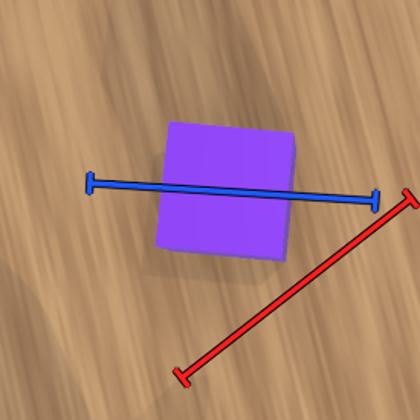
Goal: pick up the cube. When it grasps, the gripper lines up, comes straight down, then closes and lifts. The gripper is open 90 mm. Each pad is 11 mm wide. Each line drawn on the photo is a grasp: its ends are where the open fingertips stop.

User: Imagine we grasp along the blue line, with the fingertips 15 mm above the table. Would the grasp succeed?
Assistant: Yes.
